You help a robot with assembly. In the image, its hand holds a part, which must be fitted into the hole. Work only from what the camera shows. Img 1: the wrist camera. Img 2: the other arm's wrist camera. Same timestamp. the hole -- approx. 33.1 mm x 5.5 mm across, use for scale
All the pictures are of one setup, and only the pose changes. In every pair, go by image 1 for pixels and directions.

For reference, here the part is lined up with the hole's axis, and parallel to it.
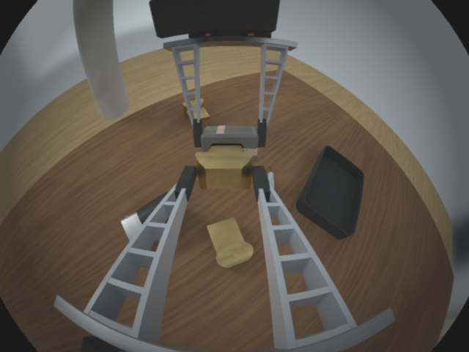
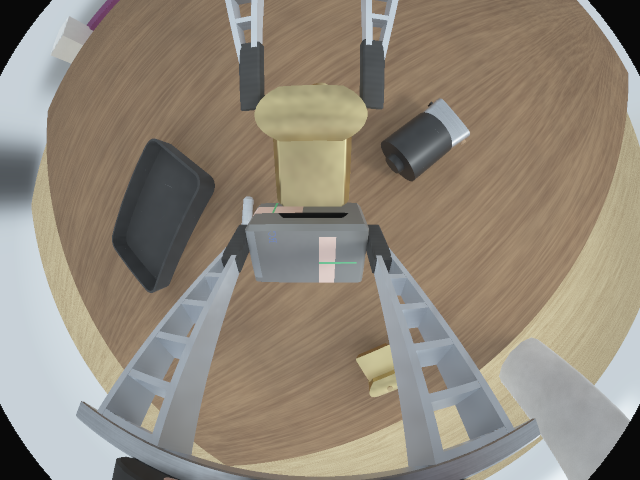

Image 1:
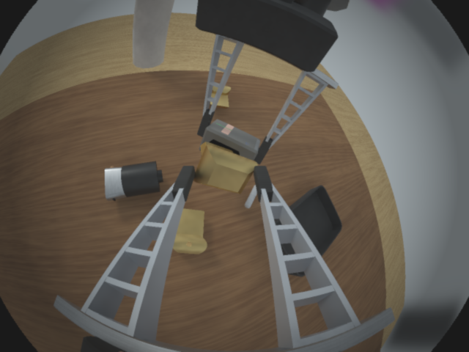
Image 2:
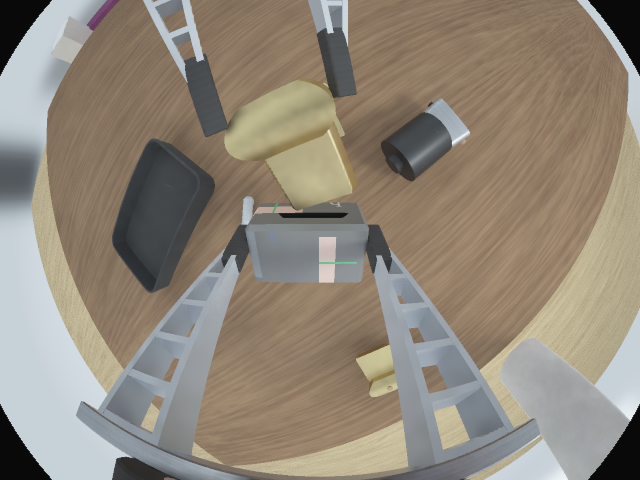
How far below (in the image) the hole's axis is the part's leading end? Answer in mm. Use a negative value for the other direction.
-2.2
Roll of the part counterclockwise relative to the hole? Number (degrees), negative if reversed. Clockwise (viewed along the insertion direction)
-3
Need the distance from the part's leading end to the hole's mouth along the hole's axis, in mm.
8.1 mm

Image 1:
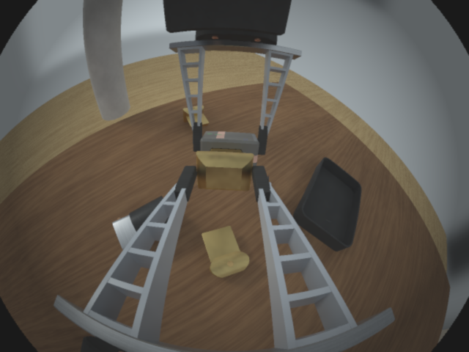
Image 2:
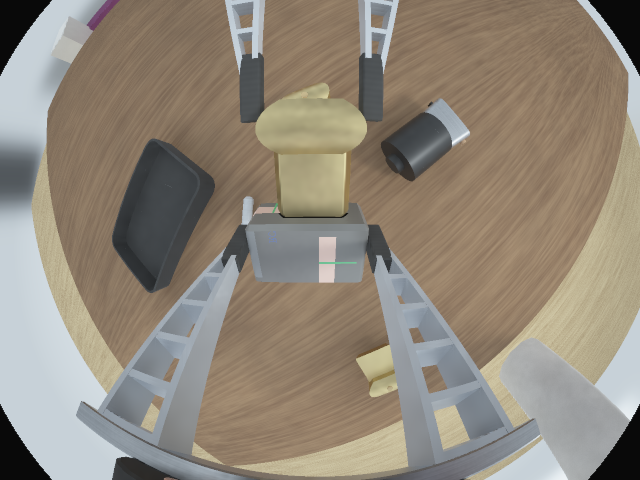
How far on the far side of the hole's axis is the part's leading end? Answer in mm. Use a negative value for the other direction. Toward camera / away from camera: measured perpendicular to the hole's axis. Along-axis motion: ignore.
0.0
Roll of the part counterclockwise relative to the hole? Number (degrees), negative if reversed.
0
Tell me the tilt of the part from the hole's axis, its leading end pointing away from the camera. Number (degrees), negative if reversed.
0
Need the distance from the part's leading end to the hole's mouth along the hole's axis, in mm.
0.4 mm
